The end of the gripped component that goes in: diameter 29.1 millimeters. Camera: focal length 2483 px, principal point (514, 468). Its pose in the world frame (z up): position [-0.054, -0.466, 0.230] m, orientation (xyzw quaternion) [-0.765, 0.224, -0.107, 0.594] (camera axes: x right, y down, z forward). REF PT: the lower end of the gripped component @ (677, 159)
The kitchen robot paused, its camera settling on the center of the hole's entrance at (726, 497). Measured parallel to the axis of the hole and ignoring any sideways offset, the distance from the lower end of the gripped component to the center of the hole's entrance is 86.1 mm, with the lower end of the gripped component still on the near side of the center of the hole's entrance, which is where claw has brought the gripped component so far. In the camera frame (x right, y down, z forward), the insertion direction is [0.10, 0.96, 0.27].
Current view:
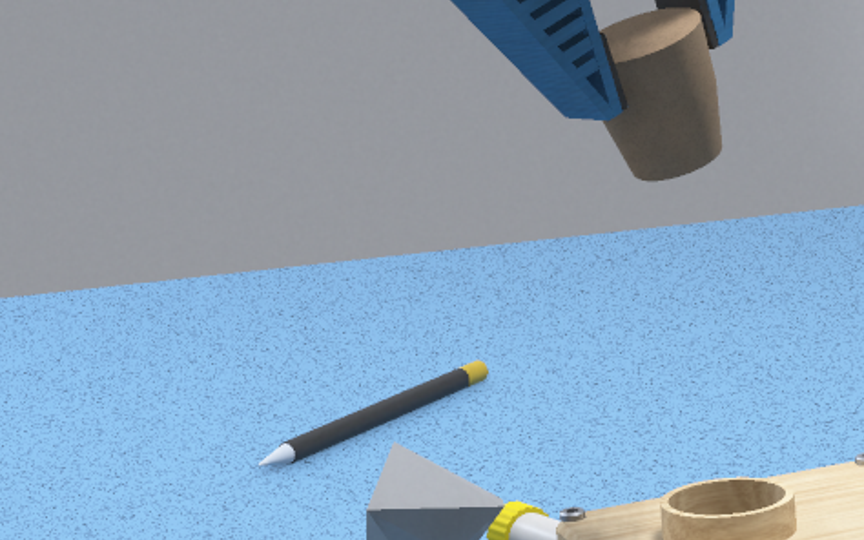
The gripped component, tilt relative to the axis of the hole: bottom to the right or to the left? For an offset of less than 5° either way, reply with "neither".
right

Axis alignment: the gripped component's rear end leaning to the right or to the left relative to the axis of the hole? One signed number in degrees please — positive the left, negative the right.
11.9
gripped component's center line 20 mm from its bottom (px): (653, 84)
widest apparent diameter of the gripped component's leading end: 93 px
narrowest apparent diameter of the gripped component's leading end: 34 px

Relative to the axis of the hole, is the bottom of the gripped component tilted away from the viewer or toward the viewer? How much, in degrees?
12.6° away

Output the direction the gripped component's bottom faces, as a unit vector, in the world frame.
[0.29, 0.08, -0.95]

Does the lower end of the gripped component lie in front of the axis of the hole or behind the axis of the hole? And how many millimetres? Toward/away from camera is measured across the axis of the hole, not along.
1.5 mm behind
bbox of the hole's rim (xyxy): [668, 479, 785, 515]

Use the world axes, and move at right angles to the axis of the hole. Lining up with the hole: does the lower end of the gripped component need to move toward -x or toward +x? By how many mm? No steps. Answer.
3.7 mm +x
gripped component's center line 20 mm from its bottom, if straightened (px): (670, 77)

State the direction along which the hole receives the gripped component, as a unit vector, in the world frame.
[0.00, 0.00, -1.00]

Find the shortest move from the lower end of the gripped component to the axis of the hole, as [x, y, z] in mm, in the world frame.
[3.7, -4.0, 0.0]
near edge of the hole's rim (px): (728, 514)
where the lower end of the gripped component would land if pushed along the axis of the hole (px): (705, 497)
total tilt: 17.3°
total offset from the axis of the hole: 5.5 mm
